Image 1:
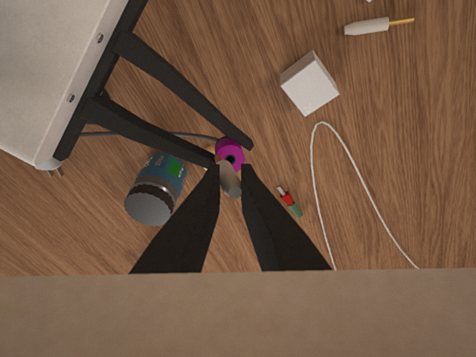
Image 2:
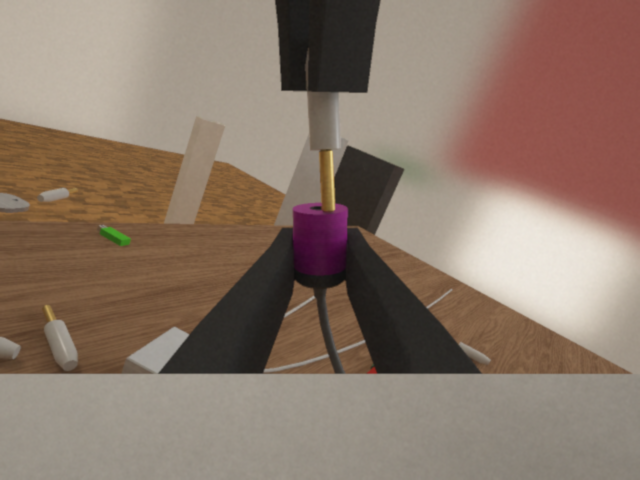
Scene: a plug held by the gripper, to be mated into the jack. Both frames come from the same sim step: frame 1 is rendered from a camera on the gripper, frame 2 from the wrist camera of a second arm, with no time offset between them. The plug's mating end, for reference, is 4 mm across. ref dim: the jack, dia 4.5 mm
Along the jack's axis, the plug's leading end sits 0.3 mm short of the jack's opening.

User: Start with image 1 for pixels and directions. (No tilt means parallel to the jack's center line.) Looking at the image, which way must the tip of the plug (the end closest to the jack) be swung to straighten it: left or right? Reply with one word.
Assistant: right
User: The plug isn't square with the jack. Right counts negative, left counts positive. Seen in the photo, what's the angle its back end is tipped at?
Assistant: -6.9°
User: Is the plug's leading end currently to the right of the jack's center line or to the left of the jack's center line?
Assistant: left
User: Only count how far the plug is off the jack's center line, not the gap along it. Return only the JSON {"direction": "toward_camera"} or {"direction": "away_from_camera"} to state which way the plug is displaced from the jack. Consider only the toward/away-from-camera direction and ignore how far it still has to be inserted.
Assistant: {"direction": "toward_camera"}
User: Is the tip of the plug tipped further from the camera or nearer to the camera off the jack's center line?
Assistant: nearer
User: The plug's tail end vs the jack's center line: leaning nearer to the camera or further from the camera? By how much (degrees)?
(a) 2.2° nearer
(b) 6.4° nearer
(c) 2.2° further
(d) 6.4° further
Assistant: c
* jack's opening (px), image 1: (230, 159)
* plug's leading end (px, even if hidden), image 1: (217, 157)
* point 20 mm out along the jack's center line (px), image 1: (232, 171)
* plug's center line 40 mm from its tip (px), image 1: (231, 185)
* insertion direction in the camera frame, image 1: [-0.09, -0.36, 0.93]
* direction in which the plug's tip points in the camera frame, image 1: [-0.21, -0.38, 0.90]
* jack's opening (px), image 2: (320, 208)
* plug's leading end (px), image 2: (328, 212)
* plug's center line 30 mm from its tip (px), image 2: (323, 105)
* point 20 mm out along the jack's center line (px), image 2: (320, 142)
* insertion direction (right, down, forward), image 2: [0.00, 0.96, 0.29]
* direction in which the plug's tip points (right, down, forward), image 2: [0.05, 0.98, 0.18]
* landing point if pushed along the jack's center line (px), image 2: (328, 213)
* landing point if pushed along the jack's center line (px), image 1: (217, 157)
